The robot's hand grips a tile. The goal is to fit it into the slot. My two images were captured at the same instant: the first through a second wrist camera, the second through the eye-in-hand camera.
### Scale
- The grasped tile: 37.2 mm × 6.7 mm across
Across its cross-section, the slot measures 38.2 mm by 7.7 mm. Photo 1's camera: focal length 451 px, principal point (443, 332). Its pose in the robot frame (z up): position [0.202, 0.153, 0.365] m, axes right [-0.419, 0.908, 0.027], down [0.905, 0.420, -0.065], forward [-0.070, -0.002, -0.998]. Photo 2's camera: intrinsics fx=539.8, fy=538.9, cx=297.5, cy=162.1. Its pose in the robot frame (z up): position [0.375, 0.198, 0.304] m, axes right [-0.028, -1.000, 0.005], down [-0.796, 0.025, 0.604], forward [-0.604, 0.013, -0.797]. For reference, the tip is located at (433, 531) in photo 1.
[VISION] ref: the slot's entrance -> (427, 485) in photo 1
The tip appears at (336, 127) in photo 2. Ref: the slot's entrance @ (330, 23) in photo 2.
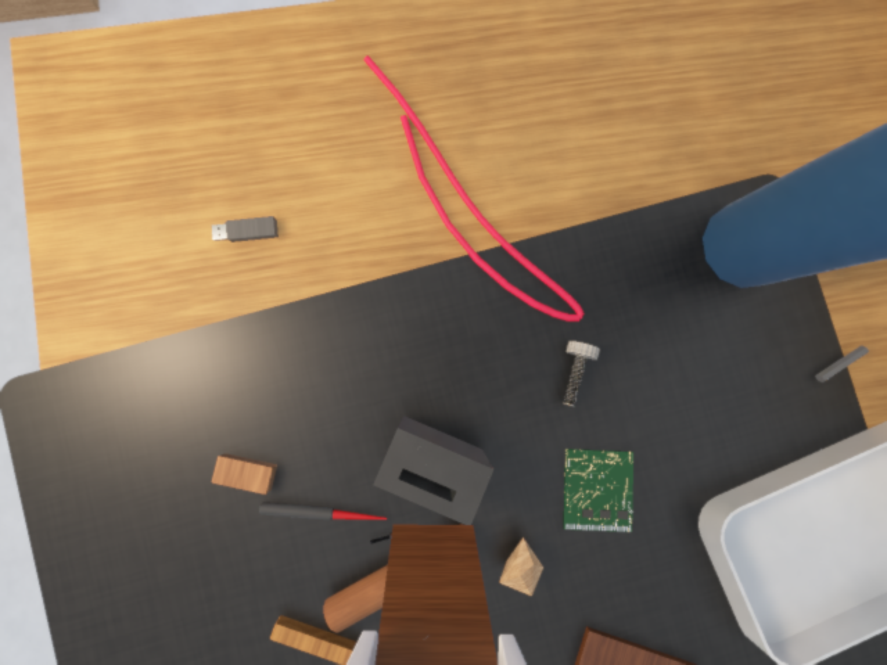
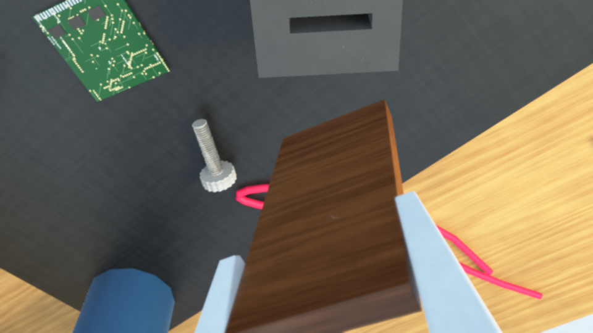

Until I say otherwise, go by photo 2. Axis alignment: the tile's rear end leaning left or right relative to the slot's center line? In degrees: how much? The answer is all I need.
Left, 4°

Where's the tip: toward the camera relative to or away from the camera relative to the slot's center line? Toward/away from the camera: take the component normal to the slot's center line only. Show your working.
Photo 2: tip at (336, 127), slot at (330, 23)
Photo 1: tip at (433, 531), slot at (427, 485)
Let g be the gap along the axis, d the offset away from photo 2's camera, and s the offset to the right in photo 2
s ≈ -2.7 mm
In photo 2 it looks 34.3 mm out along the axis: 0.39 g + 0.92 d + 0.01 s = 34.3
In photo 1 it looks 20.2 mm out along the axis: 0.26 g - 0.93 d - 0.27 s = 20.2
Solving: g = 82.8 mm, d = 2.2 mm
Answer: Away

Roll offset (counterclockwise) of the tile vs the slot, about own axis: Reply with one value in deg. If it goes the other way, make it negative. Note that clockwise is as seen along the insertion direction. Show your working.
Across its tip, its midline runs from (287, 145) to (388, 107)
Matched to the slot, that would run from (282, 127) to (391, 126)
So it's rolled about 22° counterclockwise
Answer: 22

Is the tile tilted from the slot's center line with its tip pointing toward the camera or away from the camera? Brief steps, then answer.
If it were straight, the tile would be seen about 34° from end-on
It's seen about 23° from end-on
Its rear end leans 34 - 23 = 11° toward the camera, so its tip points away from the camera
Answer: Away
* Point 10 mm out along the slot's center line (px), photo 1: (427, 489)
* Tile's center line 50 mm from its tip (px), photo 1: (434, 613)
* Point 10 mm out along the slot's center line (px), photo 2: (331, 32)
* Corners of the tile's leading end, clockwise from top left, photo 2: (283, 137), (384, 98), (391, 116), (291, 153)
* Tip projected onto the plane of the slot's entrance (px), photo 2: (325, 28)
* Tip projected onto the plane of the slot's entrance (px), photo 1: (432, 483)

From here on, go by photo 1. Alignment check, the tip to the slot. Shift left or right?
Left

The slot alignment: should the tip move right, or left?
Left
